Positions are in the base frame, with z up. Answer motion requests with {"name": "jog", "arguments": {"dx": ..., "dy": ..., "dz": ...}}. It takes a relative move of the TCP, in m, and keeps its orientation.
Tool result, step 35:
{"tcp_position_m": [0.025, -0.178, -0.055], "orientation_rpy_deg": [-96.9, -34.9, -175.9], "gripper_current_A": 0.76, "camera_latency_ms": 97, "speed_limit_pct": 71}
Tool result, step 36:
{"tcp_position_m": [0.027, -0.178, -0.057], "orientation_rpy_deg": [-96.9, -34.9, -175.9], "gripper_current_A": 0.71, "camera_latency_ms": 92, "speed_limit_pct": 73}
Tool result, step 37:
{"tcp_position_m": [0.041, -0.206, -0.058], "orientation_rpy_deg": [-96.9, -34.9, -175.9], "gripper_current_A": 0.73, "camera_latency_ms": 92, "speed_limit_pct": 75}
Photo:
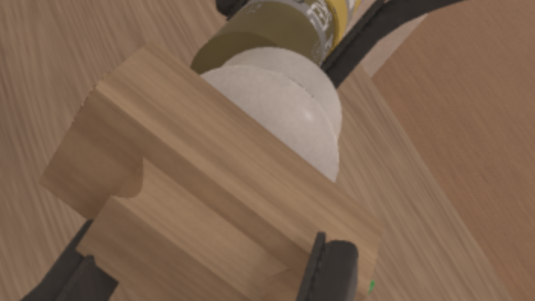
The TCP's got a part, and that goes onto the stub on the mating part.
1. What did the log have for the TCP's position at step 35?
[0.025, -0.178, -0.055]

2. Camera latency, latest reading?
92 ms

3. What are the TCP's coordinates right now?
[0.041, -0.206, -0.058]
